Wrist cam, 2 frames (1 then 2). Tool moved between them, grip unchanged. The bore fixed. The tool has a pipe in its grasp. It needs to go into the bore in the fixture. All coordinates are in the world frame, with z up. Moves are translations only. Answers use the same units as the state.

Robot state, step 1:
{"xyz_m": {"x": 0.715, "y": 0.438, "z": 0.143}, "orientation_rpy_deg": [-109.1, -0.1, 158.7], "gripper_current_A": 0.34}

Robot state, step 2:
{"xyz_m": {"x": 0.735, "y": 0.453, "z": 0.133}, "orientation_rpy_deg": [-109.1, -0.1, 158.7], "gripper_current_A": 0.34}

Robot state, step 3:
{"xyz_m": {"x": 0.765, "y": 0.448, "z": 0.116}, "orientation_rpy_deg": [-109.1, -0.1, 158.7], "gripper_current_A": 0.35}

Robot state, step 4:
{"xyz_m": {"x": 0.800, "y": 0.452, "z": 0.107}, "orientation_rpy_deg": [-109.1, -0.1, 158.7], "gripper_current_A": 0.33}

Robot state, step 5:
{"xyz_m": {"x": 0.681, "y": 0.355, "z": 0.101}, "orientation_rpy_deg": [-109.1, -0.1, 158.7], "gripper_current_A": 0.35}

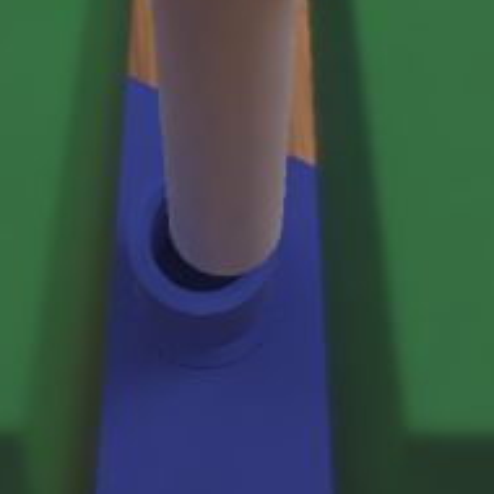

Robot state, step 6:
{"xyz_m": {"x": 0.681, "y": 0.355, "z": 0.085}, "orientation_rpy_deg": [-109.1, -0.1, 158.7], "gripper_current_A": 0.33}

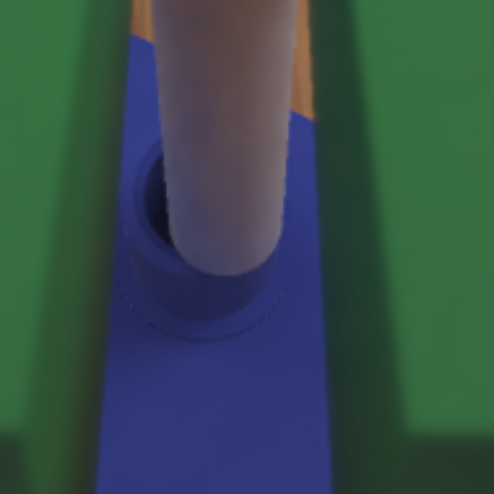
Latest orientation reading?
[-109.1, -0.1, 158.7]

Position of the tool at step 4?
{"x": 0.800, "y": 0.452, "z": 0.107}
